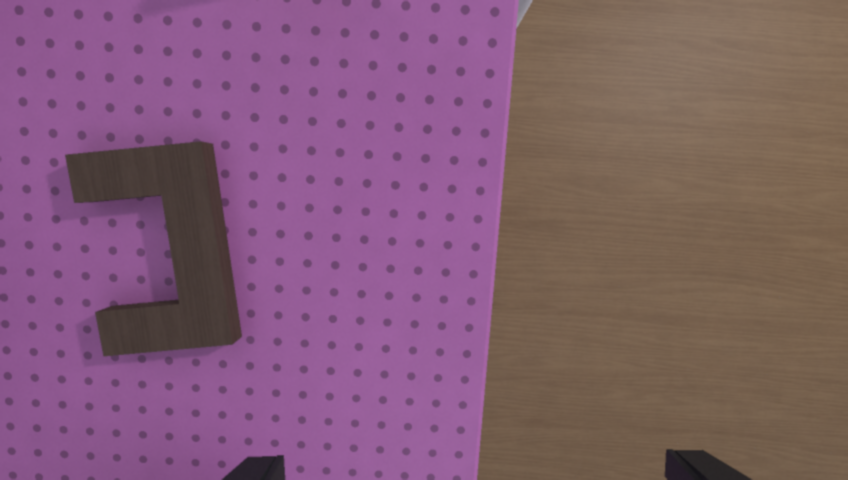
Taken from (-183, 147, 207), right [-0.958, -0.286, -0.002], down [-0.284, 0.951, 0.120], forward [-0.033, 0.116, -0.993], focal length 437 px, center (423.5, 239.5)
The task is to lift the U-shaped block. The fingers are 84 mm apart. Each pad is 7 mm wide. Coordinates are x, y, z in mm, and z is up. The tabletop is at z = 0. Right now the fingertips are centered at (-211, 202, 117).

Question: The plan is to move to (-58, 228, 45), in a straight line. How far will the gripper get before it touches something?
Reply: All the way

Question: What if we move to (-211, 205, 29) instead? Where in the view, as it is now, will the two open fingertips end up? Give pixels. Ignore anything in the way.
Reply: (348, 341) and (548, 338)

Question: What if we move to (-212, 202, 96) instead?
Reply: (314, 420) and (627, 415)
